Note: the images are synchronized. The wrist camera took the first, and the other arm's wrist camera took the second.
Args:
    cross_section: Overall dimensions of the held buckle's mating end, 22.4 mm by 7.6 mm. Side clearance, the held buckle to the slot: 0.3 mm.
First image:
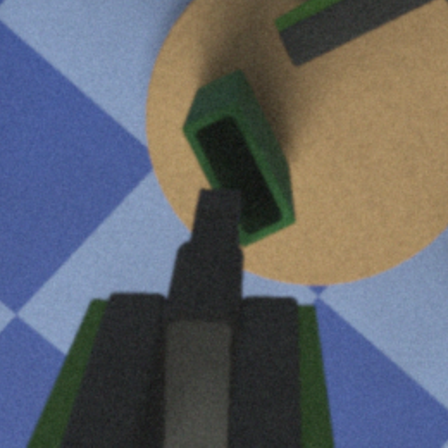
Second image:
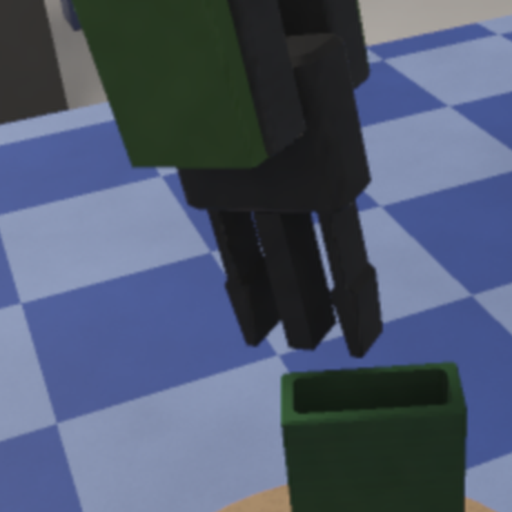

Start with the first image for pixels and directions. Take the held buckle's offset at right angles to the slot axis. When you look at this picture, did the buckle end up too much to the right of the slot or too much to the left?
left

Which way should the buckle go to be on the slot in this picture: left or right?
right

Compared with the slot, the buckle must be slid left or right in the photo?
Right

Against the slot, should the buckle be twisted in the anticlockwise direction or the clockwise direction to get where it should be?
anticlockwise

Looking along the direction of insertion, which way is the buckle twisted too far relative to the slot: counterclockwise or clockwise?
clockwise

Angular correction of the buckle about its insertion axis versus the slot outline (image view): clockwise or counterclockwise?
counterclockwise

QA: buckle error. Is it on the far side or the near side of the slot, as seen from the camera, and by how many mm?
Far side, 11.0 mm

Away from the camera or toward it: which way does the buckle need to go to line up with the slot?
toward

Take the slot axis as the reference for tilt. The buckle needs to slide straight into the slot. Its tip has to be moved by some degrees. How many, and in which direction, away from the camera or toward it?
10 degrees, away from the camera.
